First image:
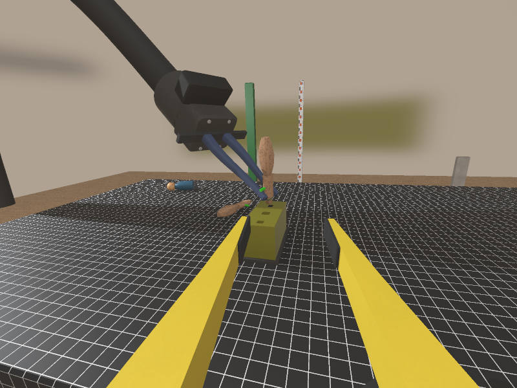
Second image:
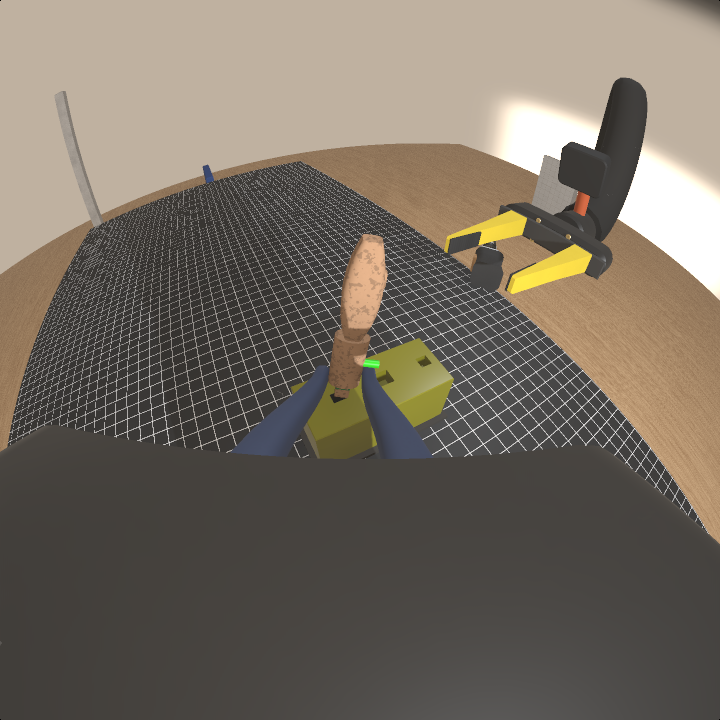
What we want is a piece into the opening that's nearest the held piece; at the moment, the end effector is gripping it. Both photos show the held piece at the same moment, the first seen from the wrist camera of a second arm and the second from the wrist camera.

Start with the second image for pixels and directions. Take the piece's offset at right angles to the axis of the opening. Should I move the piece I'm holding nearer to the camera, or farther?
I should move it farther.
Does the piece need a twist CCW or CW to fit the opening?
It needs a 27.1° twist CCW.
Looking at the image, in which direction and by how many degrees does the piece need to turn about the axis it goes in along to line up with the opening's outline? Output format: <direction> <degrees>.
counterclockwise 27.1
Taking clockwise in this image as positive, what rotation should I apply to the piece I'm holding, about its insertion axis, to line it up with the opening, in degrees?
-27.1°
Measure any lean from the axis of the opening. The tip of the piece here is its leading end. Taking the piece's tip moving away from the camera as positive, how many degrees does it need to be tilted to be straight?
4.0°
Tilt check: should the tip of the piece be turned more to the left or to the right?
right
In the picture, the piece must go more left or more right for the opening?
More left
